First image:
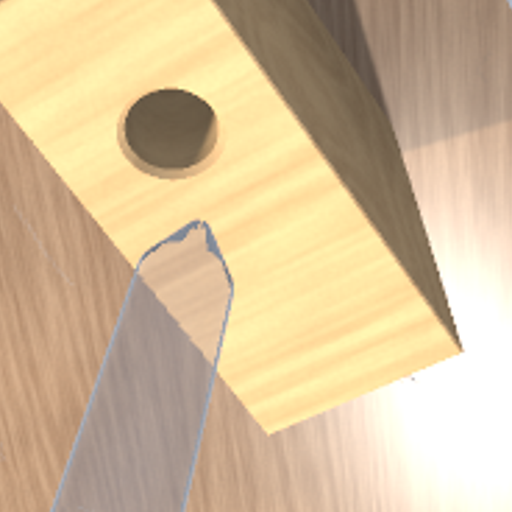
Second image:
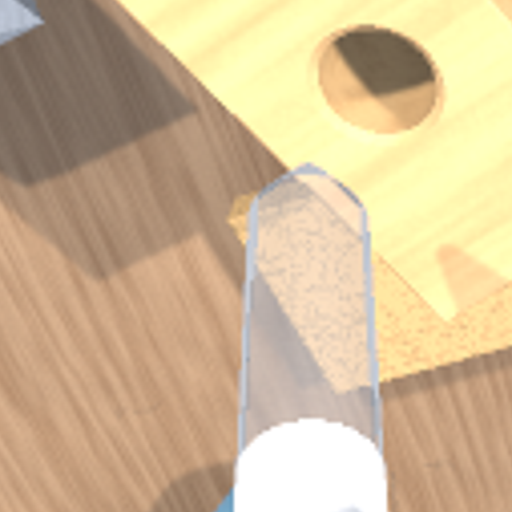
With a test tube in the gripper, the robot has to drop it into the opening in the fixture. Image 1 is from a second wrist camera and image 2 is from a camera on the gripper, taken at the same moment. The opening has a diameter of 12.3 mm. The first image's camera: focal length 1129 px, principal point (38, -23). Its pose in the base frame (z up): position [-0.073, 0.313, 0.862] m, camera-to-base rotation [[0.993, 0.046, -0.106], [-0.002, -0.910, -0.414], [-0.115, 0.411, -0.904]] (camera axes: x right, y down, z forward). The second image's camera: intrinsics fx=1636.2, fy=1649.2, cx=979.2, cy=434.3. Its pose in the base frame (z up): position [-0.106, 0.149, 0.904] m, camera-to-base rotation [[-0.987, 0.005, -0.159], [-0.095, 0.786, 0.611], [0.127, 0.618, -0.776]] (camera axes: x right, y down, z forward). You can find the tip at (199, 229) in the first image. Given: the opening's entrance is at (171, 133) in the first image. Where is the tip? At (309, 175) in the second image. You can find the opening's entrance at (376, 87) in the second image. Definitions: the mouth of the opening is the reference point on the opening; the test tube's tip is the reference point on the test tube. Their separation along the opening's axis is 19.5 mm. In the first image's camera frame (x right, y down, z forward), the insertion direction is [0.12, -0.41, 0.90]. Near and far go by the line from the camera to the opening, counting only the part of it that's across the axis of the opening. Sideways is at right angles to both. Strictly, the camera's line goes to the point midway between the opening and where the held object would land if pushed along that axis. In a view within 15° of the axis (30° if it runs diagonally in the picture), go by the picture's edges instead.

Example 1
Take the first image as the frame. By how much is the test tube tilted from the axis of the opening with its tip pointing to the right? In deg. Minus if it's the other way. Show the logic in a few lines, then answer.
Tip at (199, 229)
30 mm back along its center line: (142, 426)
If it were straight, that would be at (203, 435)
The difference has a component of 61.4 px to the left
At about 11.18 px/mm, that's 61.4 / 11.18 = 5.5 mm
Its back end leans asin(5.5 / 30) = 11° that way, so its tip points to the right
Answer: 11

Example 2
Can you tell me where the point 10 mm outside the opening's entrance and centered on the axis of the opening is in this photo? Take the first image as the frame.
(170, 177)

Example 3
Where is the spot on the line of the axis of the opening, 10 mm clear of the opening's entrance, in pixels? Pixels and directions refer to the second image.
(361, 131)

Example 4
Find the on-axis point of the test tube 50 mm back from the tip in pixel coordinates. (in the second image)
(311, 497)

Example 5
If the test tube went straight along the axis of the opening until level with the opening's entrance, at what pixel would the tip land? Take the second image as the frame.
(343, 84)

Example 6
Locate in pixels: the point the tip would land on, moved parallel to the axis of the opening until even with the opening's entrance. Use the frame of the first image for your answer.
(197, 136)
